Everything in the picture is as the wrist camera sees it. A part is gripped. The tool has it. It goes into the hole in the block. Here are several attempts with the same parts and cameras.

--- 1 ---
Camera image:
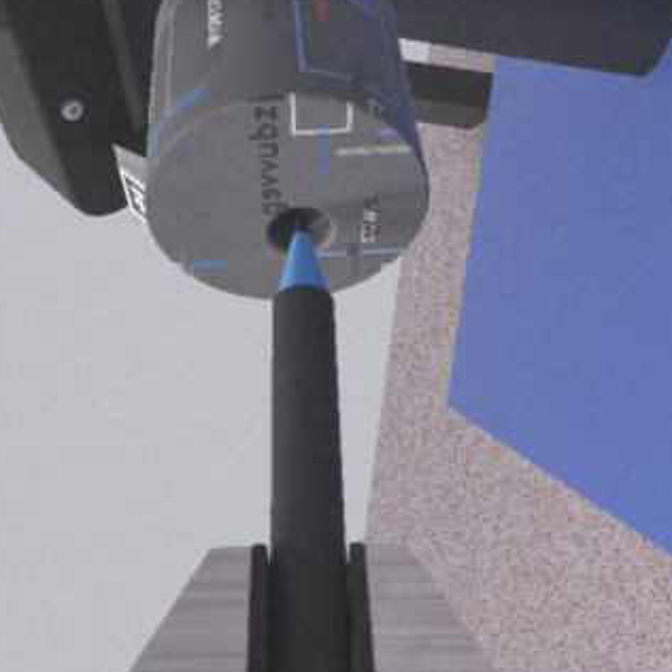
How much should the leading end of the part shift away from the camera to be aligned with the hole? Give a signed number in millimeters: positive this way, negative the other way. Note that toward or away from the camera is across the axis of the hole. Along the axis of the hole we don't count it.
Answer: 4.9
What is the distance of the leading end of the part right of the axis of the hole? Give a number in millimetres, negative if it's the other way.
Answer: 0.3
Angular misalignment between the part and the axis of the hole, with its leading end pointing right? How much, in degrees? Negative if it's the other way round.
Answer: 3
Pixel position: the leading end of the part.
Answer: (301, 217)

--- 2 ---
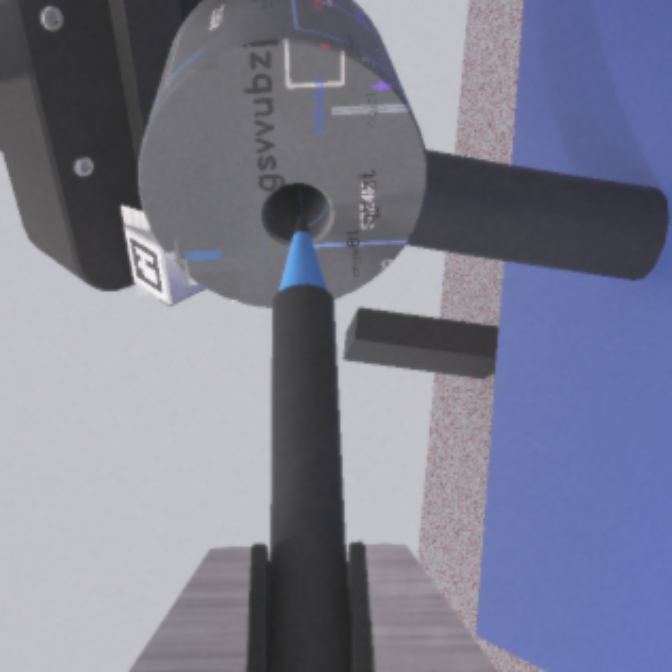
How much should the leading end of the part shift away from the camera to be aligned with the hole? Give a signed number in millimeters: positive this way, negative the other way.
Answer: 0.1
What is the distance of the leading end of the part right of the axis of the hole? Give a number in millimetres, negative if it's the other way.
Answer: 0.6
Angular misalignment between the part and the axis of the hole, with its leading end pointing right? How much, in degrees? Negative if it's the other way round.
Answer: 3
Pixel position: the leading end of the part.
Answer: (301, 217)

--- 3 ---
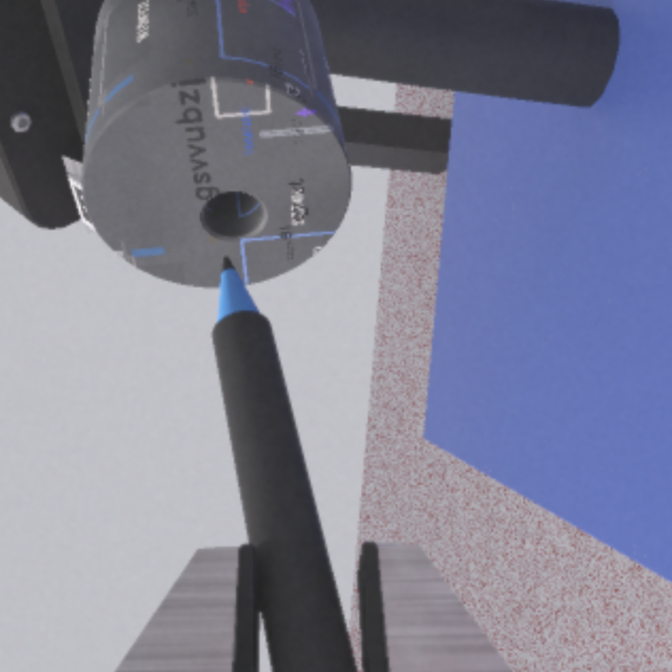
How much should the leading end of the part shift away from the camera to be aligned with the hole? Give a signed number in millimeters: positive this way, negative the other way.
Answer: -0.2
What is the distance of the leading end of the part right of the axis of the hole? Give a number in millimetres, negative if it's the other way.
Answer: -2.1
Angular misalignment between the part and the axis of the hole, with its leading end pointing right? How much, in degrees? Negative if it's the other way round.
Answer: -6
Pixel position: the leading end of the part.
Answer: (226, 258)

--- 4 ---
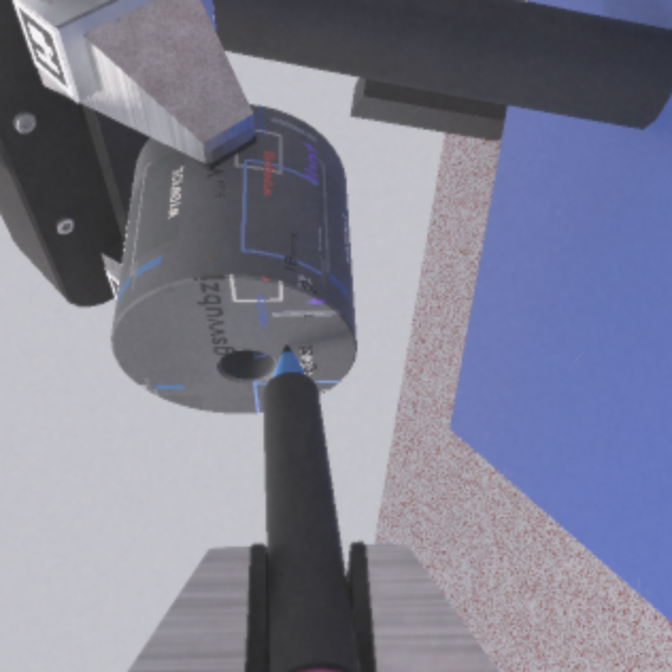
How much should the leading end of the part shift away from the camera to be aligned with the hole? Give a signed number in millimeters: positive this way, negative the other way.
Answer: 8.4
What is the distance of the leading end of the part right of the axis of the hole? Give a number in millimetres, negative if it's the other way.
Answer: 8.1
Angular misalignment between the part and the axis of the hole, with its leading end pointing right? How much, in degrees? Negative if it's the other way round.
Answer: -1
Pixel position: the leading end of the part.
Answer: (286, 347)

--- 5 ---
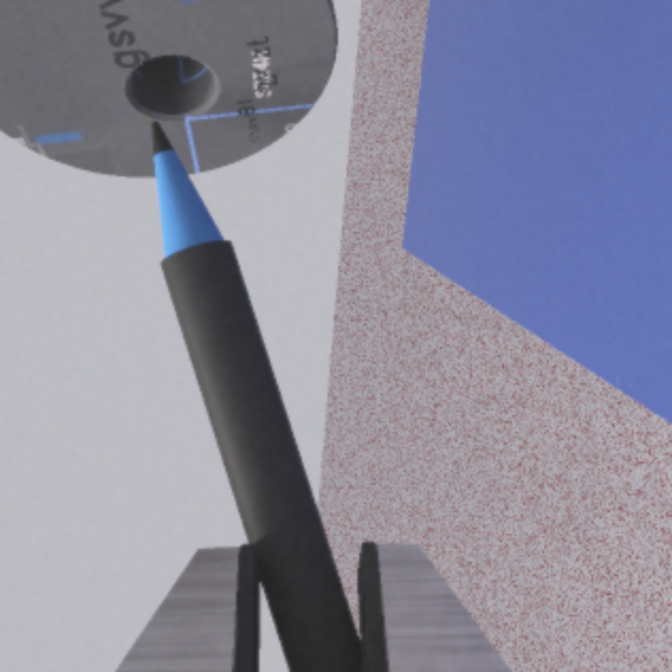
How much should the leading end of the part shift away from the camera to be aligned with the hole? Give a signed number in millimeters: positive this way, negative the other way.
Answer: -1.9
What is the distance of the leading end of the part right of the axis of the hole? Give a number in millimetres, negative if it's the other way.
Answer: -3.0
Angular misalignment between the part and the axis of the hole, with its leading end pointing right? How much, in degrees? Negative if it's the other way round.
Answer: -12
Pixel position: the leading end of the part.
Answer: (154, 122)

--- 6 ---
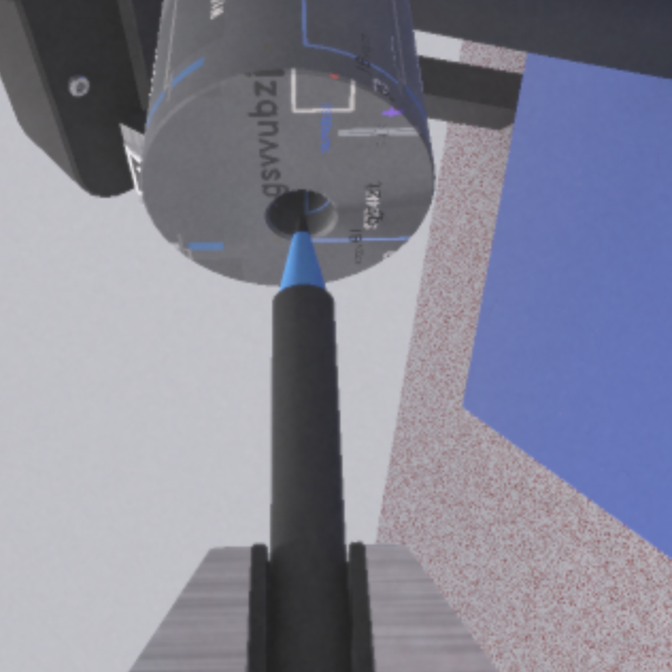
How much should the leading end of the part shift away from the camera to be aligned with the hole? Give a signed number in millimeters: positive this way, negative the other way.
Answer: 0.0
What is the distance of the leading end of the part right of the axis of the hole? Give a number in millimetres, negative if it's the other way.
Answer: 0.0
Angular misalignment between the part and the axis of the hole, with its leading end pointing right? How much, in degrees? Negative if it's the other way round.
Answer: 0
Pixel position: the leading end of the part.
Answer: (301, 217)

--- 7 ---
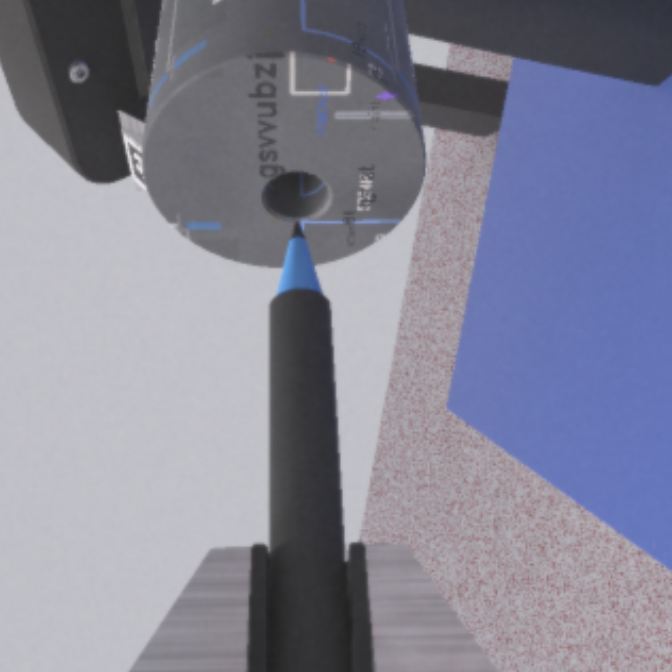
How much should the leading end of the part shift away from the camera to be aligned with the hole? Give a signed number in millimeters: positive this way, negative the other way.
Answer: 0.1
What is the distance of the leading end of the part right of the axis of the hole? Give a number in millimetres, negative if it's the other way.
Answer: 0.0
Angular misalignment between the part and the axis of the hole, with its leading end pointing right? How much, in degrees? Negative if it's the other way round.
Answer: 0
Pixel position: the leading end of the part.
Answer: (297, 223)

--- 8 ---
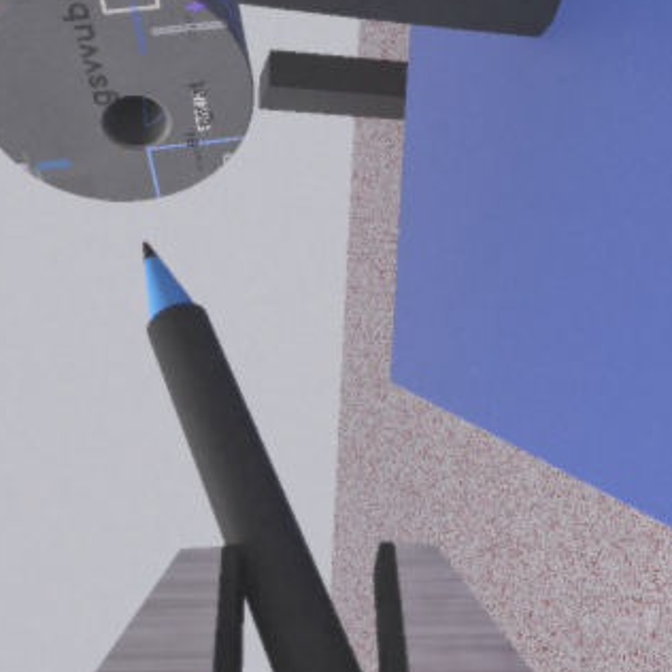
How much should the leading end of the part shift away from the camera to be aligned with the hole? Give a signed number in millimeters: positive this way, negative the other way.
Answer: -4.3
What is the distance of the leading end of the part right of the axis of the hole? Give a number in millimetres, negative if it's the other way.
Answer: 0.2
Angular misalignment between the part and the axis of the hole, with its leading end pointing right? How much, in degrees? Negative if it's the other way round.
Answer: -13
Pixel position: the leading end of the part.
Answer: (145, 243)
